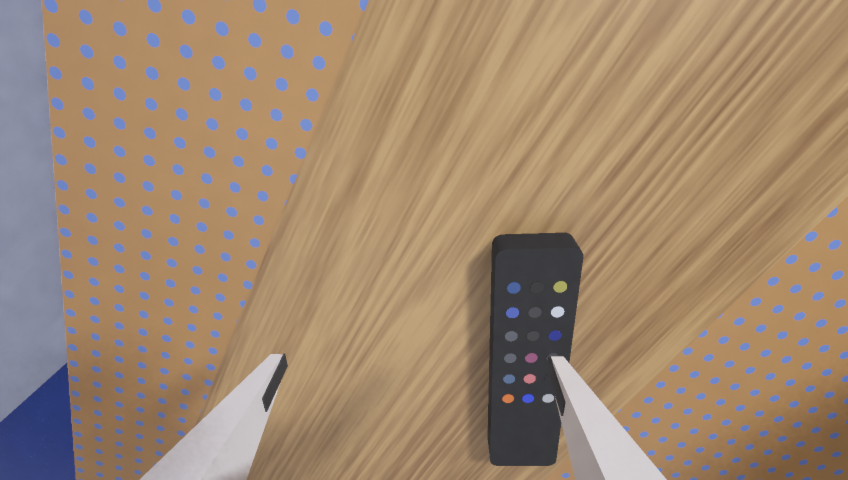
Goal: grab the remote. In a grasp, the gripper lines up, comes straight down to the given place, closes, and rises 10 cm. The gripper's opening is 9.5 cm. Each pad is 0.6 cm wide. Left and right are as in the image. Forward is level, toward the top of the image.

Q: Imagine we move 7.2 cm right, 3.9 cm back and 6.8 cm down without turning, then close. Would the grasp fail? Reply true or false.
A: true

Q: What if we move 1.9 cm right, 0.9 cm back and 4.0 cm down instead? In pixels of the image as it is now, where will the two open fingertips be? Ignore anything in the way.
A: (357, 314) and (566, 315)

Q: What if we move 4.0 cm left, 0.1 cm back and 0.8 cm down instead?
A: (192, 345) and (436, 347)
